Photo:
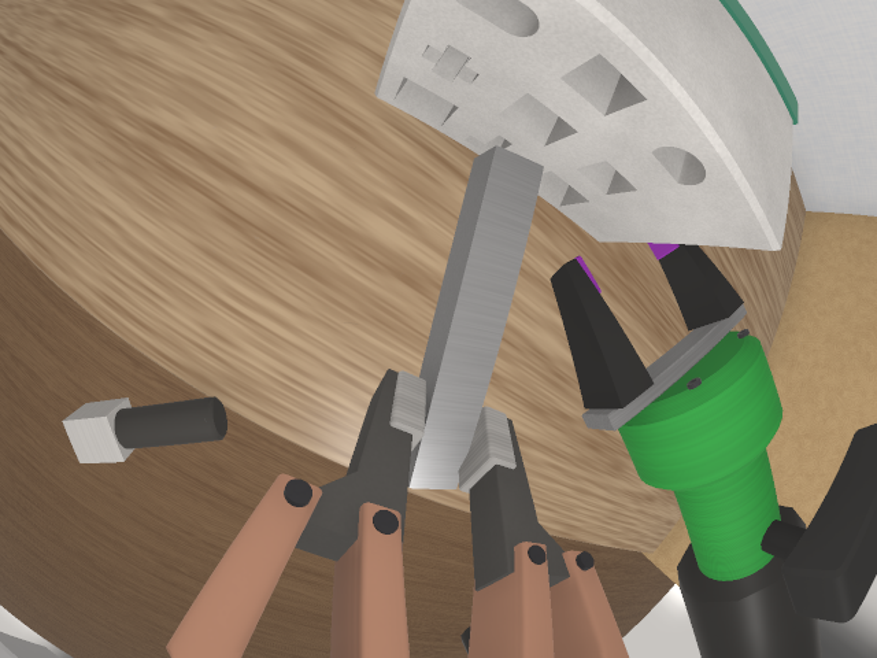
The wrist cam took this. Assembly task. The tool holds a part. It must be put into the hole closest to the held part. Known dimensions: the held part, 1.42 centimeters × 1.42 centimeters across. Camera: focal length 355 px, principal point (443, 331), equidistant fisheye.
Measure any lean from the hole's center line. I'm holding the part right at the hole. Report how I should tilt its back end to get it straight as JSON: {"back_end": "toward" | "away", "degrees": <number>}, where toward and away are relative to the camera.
{"back_end": "toward", "degrees": 4}

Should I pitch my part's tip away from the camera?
Yes.

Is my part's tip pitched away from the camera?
No.

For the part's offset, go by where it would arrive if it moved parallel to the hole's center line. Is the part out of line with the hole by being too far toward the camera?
No

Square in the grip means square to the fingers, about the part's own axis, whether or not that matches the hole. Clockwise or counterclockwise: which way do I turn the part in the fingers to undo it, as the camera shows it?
counterclockwise

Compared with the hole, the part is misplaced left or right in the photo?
Left

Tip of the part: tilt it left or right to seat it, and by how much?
Right by 12°
